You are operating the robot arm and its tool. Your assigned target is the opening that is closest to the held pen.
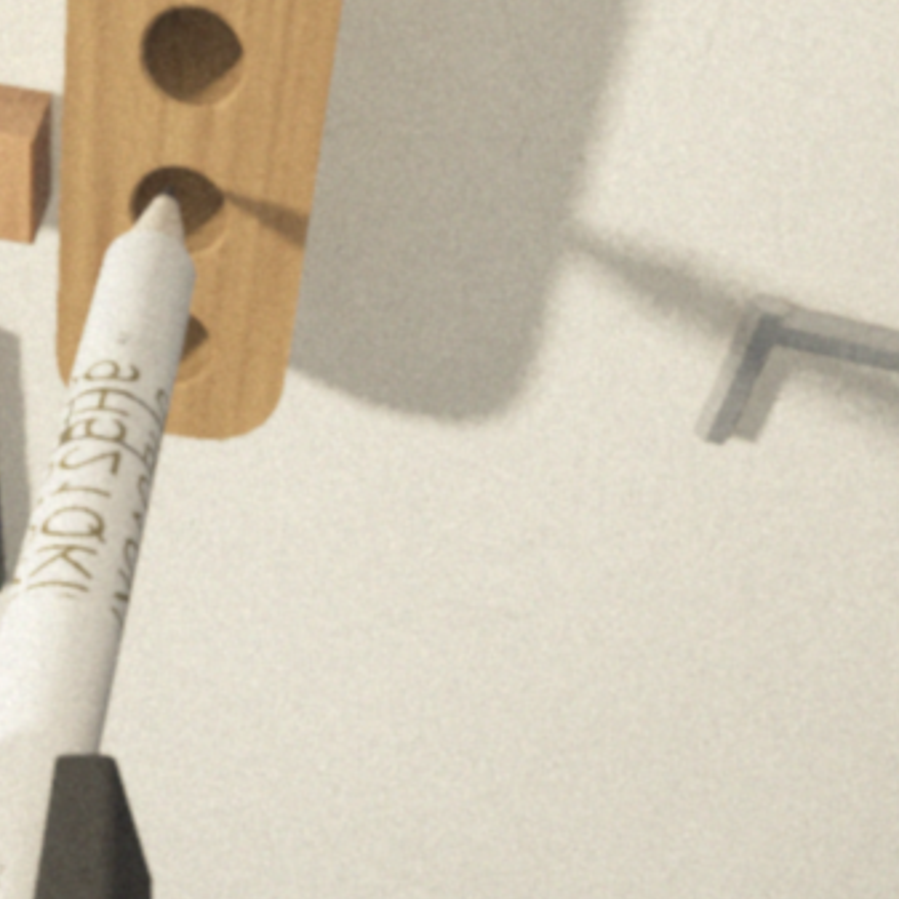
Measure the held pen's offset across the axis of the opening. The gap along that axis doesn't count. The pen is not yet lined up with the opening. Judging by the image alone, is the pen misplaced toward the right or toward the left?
Toward the left
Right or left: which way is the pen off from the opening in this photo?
It's off to the left.
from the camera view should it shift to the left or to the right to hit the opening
to the right
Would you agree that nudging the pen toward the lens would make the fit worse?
Yes
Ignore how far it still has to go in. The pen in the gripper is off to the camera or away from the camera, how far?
To the camera, 5.6 mm.
